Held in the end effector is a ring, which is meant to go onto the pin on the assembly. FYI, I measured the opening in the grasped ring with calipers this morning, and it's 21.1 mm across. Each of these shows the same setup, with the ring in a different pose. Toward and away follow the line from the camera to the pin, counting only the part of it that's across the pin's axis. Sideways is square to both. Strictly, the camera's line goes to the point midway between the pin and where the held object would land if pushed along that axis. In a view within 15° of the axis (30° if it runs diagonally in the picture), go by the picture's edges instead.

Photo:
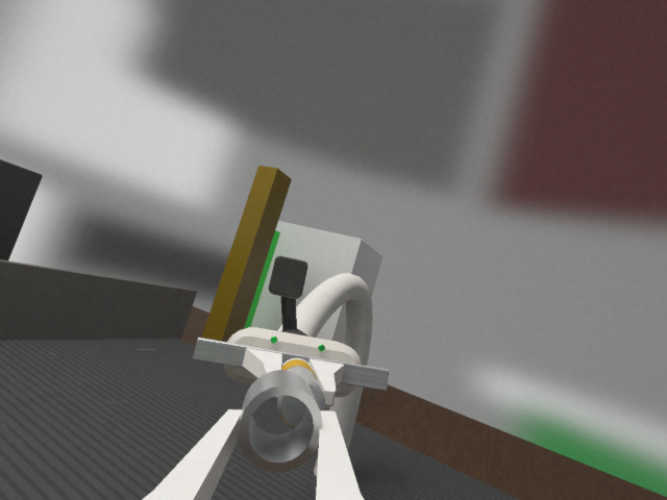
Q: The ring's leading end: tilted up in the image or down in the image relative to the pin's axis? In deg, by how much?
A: Up, 5 deg

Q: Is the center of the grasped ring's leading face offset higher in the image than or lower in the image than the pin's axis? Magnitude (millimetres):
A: Higher, 0.5 mm

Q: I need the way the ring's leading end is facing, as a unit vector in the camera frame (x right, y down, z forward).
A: [-0.18, 0.09, 0.98]

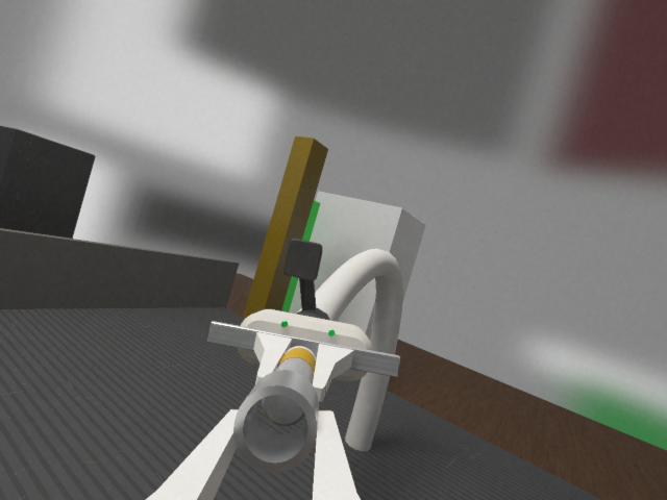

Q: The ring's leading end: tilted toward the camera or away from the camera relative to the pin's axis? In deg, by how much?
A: 0 deg

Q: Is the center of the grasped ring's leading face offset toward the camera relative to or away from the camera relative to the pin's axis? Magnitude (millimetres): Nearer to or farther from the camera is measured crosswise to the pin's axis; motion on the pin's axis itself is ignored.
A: 0.0 mm

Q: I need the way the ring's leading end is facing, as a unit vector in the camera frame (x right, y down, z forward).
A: [-0.01, 0.10, 1.00]

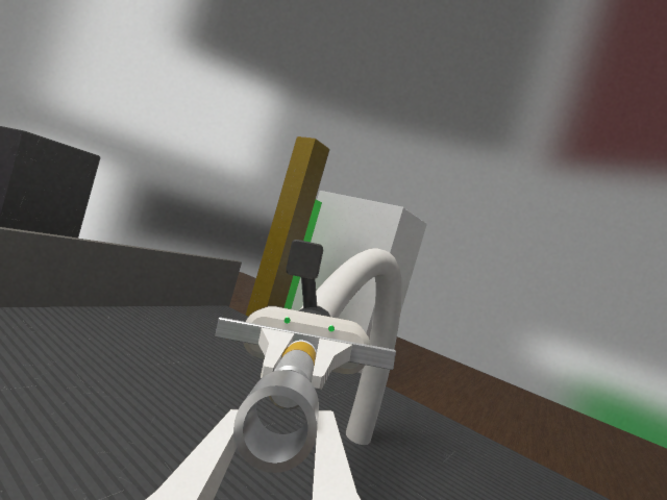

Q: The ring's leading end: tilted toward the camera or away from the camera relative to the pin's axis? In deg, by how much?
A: 0 deg

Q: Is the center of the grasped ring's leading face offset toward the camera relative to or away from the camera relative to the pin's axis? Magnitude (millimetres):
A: Away, 0.3 mm

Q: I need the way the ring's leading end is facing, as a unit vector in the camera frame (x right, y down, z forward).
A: [-0.01, 0.10, 1.00]

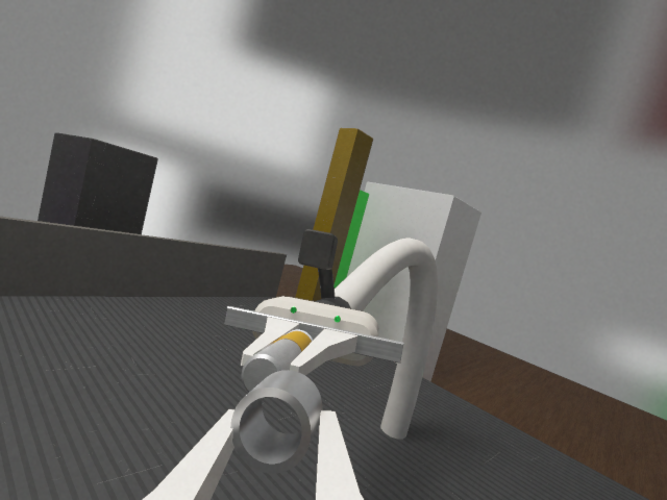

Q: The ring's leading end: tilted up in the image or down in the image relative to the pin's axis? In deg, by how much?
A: 0 deg

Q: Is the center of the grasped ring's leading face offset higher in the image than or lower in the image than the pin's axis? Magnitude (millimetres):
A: Lower, 5.7 mm

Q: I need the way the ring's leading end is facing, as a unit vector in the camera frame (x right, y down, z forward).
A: [0.14, 0.07, 0.99]

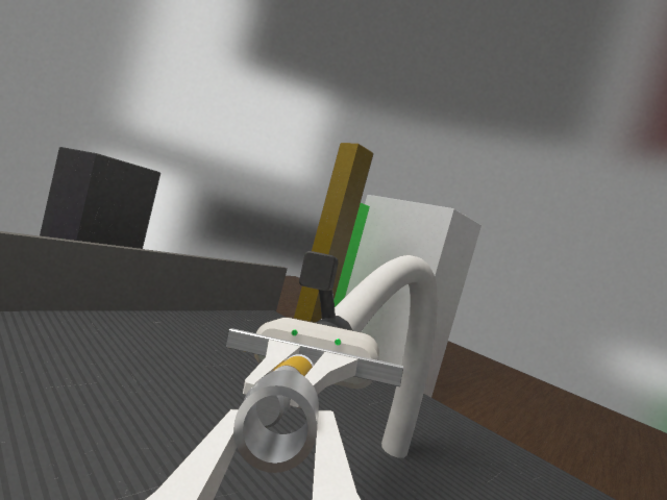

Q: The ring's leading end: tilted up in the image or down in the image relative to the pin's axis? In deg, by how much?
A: 0 deg

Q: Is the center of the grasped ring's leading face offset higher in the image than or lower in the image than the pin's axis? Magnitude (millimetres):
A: Higher, 7.8 mm

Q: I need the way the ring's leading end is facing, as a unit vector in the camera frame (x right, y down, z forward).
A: [-0.01, 0.10, 1.00]

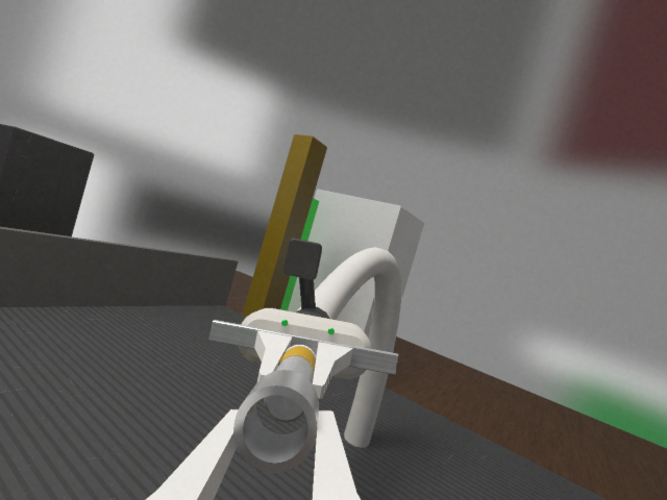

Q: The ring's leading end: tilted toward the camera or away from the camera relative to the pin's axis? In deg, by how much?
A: 0 deg

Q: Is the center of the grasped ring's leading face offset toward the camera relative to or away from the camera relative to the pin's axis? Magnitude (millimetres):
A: Toward, 0.4 mm

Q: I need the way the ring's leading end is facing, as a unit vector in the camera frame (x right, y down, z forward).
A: [-0.01, 0.10, 1.00]

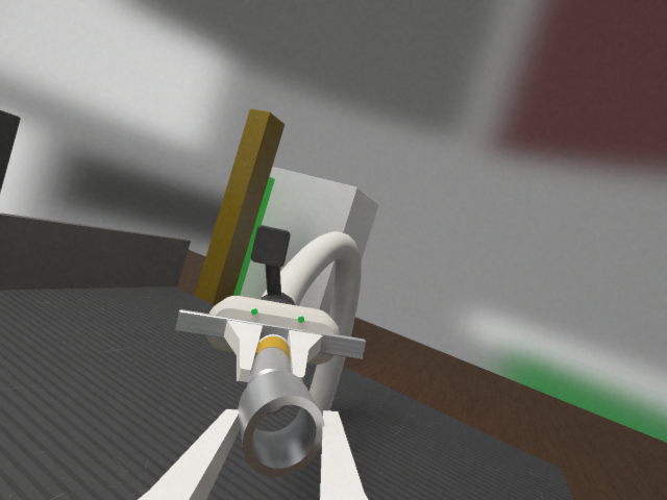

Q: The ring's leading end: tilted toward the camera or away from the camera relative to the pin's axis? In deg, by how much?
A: Toward, 5 deg

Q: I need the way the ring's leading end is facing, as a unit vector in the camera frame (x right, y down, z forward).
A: [-0.32, -0.06, 0.94]
